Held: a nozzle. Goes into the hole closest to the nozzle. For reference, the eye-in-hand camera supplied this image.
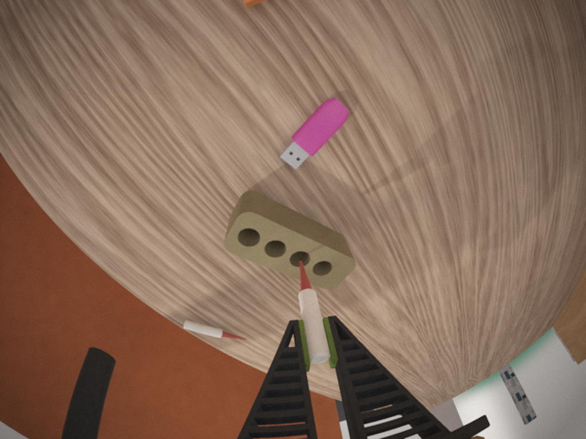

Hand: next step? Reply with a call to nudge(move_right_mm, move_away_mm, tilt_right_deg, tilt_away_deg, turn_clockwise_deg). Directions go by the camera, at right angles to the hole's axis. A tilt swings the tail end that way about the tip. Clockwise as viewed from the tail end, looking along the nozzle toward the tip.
nudge(-0.2, 1.6, 0, 0, 0)
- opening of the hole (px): (300, 259)
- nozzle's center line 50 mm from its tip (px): (314, 333)
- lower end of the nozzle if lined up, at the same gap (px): (300, 263)
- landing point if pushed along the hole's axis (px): (299, 257)
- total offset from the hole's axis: 1.6 mm
